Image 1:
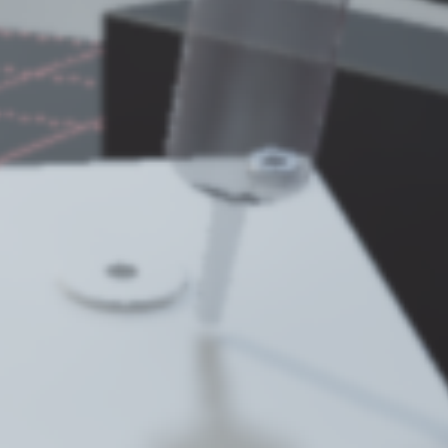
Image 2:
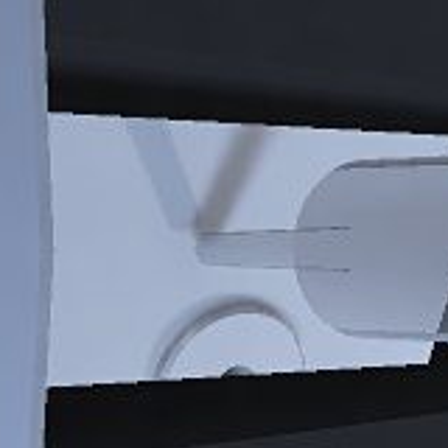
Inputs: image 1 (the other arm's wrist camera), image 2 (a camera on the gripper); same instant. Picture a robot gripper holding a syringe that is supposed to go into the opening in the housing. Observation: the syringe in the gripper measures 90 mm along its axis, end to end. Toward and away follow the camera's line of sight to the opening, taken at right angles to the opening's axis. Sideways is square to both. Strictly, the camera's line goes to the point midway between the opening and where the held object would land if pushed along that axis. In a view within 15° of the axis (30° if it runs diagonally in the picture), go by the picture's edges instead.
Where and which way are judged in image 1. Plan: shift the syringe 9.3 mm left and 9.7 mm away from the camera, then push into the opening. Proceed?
No. Tilt the syringe's back end 5° left and 12° away from the camera, pivoting on its leading end. Then make that move, and slide it straight in.

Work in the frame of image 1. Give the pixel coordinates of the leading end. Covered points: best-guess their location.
(207, 316)

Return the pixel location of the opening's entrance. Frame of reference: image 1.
(121, 271)

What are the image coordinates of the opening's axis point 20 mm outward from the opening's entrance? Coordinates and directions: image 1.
(128, 100)

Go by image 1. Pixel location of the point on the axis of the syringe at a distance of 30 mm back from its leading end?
(254, 81)

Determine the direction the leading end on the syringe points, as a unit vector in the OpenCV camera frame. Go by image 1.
[-0.07, 0.66, 0.75]

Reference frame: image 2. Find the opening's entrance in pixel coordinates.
(235, 386)

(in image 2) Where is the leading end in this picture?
(210, 249)

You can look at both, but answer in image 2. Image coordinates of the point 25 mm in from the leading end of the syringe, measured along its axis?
(409, 248)

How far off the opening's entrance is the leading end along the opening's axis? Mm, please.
0.5 mm

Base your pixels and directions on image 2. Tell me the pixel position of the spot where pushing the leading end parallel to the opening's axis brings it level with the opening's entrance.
(207, 248)

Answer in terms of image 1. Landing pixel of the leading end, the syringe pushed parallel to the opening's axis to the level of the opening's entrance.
(207, 320)

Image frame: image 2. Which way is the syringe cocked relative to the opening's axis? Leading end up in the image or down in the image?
down
